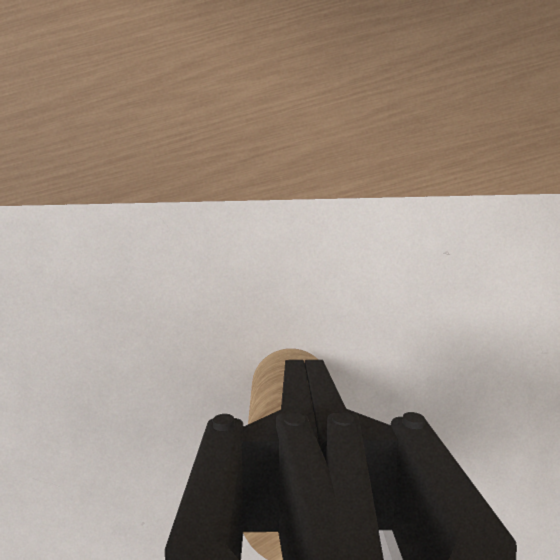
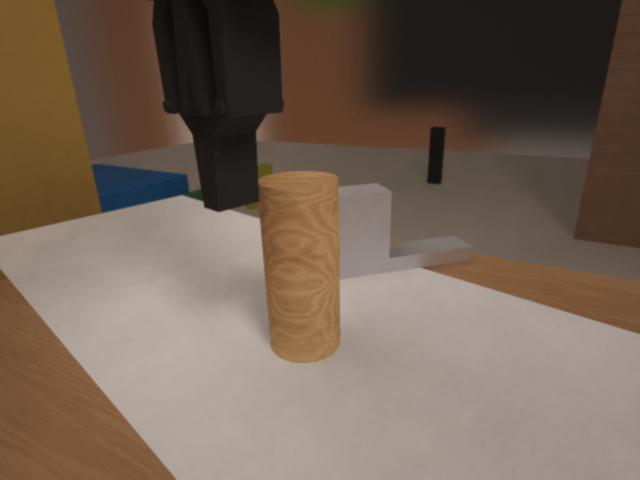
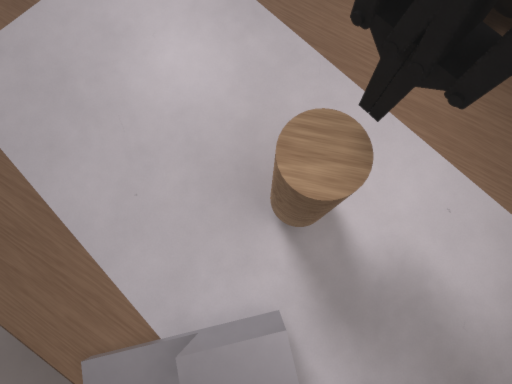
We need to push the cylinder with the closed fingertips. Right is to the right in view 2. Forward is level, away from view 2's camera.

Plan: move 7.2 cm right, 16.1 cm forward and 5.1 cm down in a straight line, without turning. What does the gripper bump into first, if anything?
The cylinder
